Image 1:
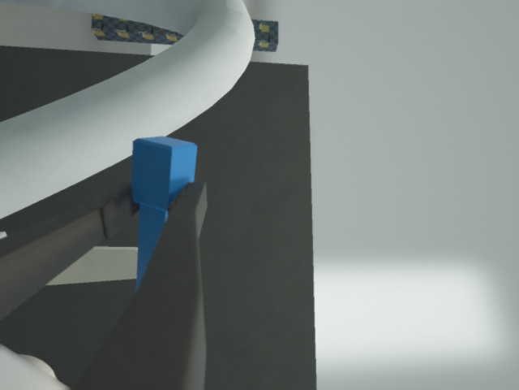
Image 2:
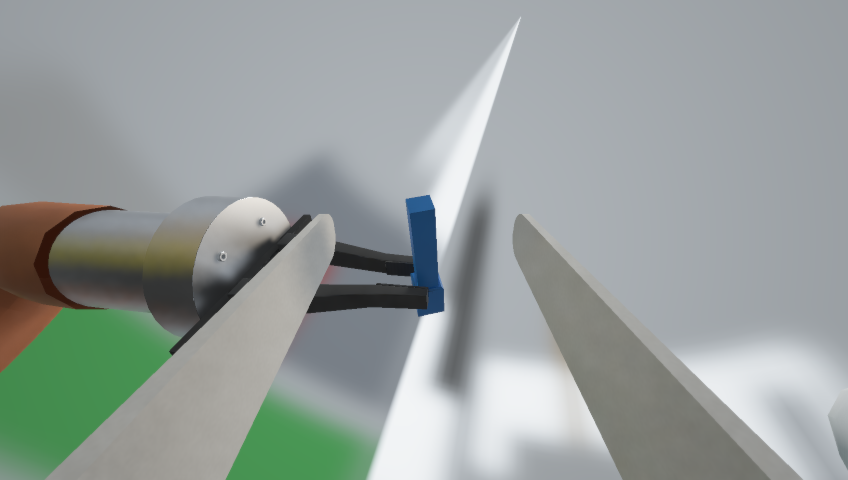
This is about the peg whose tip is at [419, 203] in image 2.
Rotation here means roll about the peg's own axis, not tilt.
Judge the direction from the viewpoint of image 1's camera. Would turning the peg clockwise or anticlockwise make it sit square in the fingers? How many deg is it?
20 degrees anticlockwise

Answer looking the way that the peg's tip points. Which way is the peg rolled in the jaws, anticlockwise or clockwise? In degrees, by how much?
20 degrees clockwise

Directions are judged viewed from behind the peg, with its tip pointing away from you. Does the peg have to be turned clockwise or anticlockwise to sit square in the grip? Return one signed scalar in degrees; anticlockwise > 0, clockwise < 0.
20
